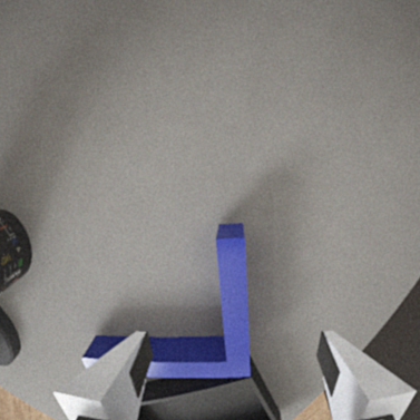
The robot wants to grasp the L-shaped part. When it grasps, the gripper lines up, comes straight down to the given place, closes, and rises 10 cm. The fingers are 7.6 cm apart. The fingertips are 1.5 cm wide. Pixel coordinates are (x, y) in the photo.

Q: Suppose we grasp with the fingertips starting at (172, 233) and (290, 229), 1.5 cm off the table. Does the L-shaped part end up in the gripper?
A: Yes.
